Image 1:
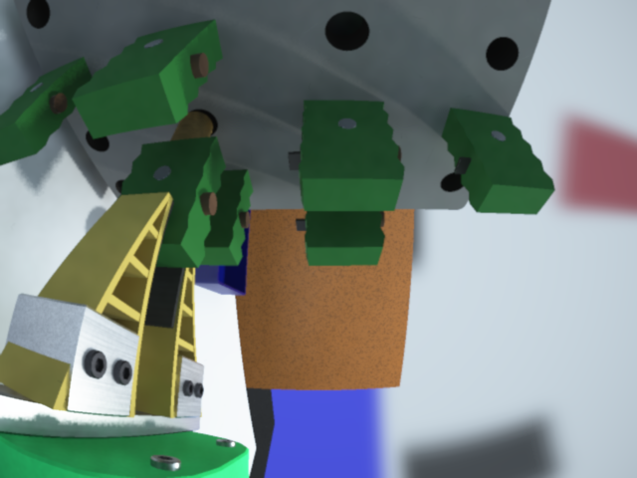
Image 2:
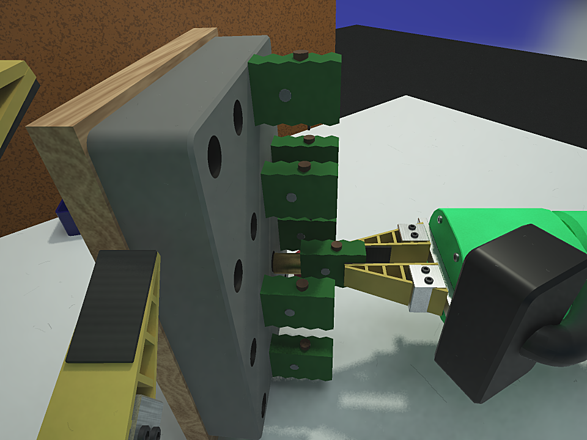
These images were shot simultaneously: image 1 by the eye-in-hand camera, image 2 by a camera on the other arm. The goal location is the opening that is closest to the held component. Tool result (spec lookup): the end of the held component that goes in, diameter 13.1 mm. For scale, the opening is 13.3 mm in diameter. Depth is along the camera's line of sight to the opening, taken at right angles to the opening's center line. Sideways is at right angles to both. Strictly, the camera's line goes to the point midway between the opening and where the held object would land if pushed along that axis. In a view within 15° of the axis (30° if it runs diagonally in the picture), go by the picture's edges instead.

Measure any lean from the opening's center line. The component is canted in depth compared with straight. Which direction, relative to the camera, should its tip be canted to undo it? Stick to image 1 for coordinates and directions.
Away from the camera
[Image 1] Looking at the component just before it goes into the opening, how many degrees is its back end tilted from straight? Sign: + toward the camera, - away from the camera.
-2°
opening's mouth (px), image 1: [201, 123]
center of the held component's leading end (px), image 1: [196, 124]
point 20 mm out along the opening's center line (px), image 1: [184, 158]
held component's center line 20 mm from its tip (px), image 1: [181, 161]
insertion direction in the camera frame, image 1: [0.00, -0.83, 0.56]
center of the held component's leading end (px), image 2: [274, 263]
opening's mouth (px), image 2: [273, 261]
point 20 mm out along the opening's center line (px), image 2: [305, 262]
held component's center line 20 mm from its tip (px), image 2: [306, 263]
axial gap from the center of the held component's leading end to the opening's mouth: 0.4 mm
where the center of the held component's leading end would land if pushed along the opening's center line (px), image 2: [273, 263]
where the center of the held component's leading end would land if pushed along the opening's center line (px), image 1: [197, 123]
